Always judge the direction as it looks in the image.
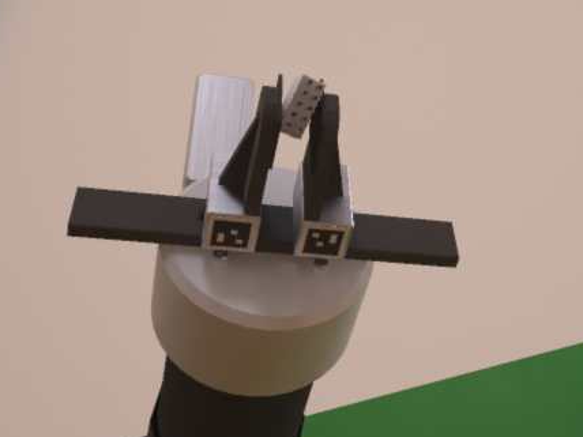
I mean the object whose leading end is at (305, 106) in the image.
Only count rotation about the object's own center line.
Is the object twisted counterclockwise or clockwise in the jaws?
clockwise
